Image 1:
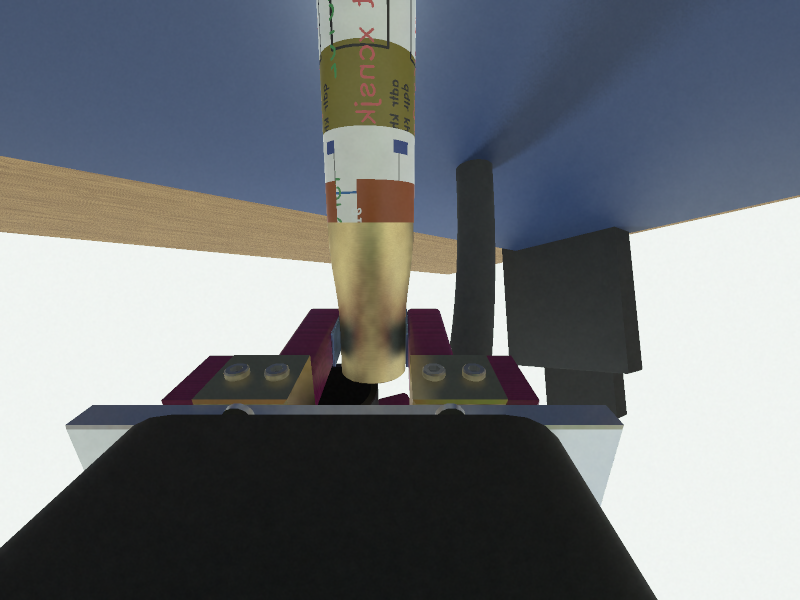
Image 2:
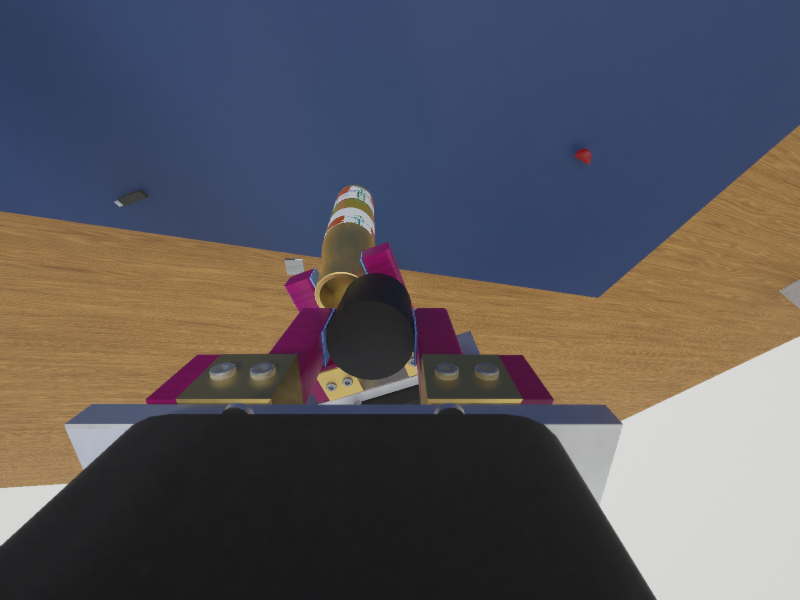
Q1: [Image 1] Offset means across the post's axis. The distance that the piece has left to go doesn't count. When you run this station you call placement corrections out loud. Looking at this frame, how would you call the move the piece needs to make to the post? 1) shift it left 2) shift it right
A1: 2

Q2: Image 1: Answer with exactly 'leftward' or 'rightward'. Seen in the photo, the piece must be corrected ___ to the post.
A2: rightward

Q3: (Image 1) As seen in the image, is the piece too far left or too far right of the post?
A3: Too far left

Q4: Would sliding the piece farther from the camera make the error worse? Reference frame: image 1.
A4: No

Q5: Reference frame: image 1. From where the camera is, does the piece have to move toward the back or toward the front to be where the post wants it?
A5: back

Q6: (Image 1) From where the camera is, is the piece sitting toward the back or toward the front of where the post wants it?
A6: front

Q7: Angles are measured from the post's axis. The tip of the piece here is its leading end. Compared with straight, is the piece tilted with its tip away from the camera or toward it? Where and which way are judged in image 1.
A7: It's tilted with its tip toward the camera.

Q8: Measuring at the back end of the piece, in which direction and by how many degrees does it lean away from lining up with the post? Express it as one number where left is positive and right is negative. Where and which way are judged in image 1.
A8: -2°
